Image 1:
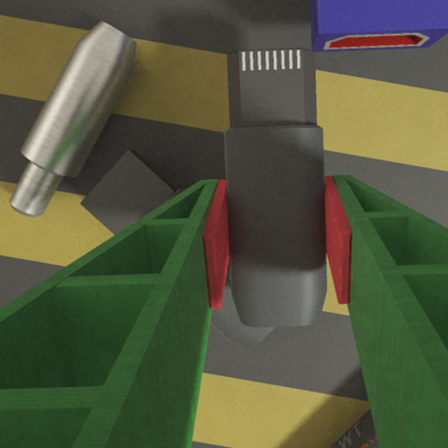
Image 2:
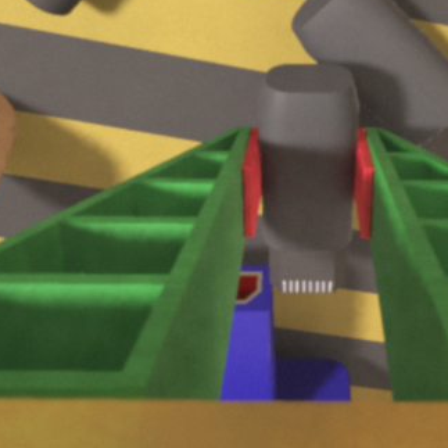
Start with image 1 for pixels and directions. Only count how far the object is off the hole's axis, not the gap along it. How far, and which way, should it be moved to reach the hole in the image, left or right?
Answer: 21.3 mm right
